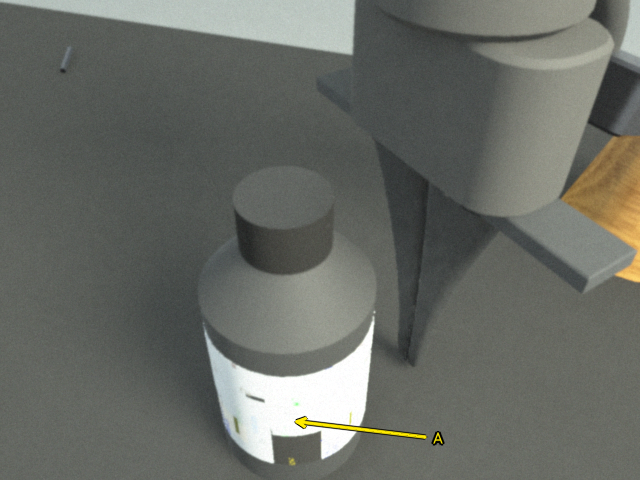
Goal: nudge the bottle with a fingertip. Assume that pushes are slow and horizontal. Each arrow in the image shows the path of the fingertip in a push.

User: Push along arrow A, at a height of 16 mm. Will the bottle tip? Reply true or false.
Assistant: false
